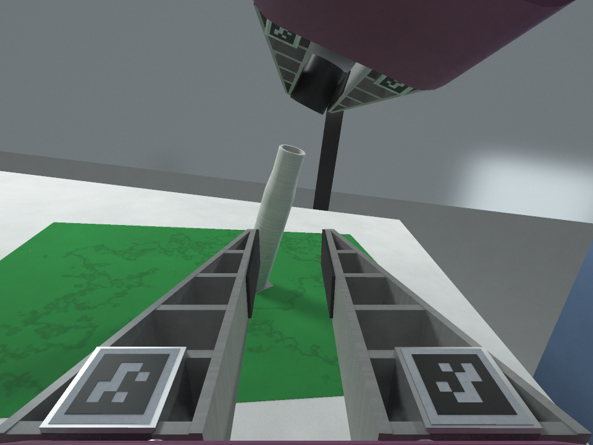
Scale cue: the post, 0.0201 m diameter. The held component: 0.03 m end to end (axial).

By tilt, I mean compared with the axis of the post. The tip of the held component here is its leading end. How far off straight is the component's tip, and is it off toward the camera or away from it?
10°, toward the camera

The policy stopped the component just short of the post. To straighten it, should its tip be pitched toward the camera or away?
Its tip should be pitched away from the camera.

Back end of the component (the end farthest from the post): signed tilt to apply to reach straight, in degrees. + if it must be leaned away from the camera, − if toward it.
-10°

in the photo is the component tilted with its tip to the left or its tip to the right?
left

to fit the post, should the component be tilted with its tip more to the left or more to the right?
right
